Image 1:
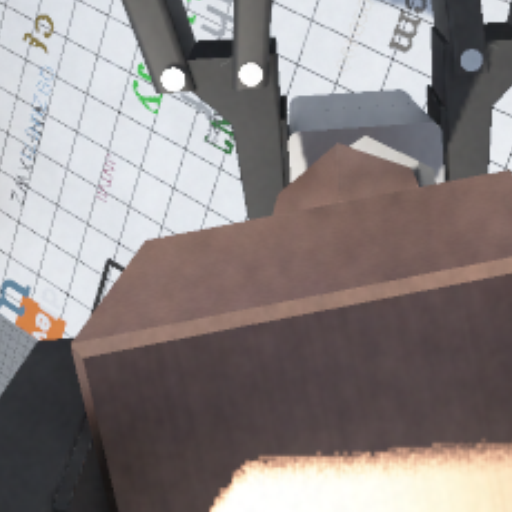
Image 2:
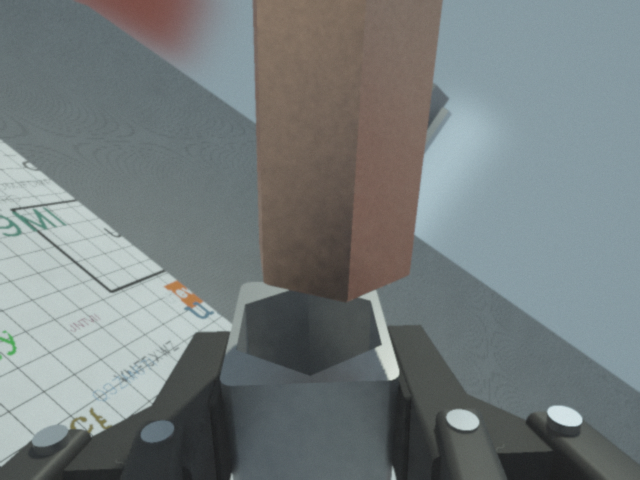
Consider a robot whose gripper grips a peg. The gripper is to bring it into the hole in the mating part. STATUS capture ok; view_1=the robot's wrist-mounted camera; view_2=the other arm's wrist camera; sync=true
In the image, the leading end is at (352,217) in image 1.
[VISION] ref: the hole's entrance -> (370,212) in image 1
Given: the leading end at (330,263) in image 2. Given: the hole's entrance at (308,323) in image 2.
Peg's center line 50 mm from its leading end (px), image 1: (357,297)
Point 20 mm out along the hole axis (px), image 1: (377,236)
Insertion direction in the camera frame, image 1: [-0.10, -0.12, 0.99]
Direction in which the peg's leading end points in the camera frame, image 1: [-0.06, -0.12, 0.99]
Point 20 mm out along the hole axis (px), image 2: (306,233)
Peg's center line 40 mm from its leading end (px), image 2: (340,27)
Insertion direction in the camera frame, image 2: [0.01, 0.91, 0.41]
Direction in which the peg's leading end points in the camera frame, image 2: [-0.03, 0.91, 0.41]
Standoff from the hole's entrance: 15.1 mm
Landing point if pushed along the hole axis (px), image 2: (330,330)
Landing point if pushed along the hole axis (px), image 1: (348,200)

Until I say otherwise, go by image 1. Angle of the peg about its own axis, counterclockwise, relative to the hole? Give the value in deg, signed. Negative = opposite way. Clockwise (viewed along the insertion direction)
7

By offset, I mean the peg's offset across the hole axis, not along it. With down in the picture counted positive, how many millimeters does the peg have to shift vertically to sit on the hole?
2.6 mm

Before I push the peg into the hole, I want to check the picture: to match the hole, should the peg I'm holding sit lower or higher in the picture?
lower

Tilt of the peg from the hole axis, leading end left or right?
Right

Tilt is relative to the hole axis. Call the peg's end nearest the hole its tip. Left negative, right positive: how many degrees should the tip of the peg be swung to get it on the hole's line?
-2°

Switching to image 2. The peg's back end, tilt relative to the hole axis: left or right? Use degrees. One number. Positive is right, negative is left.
2

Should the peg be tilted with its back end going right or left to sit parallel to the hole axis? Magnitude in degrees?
Left, 2°
